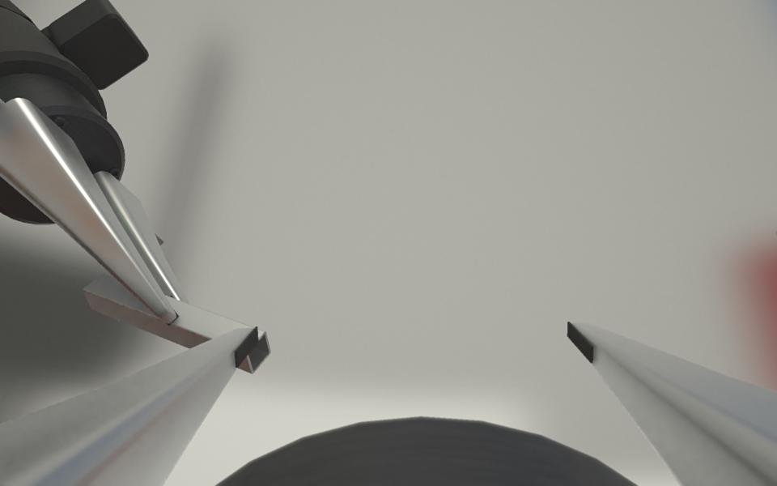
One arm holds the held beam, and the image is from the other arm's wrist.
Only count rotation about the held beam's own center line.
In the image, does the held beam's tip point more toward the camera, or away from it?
Toward

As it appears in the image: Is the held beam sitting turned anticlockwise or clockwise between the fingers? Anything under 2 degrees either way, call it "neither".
Clockwise
